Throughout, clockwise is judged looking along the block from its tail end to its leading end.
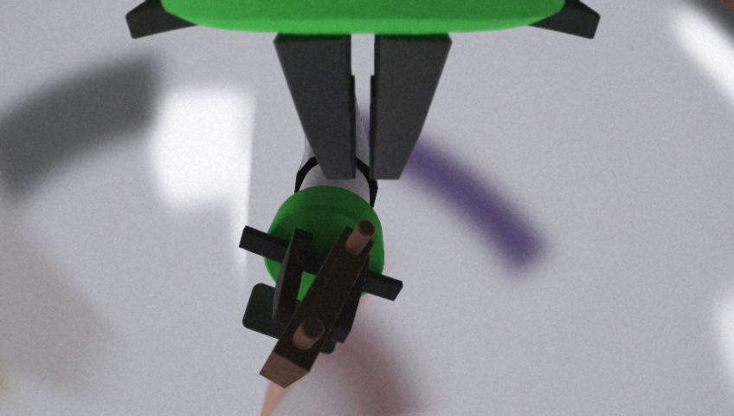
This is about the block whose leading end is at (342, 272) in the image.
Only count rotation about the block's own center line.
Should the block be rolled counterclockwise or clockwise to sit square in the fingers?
Clockwise
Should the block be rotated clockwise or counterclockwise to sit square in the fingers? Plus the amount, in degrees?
Clockwise, 13 deg
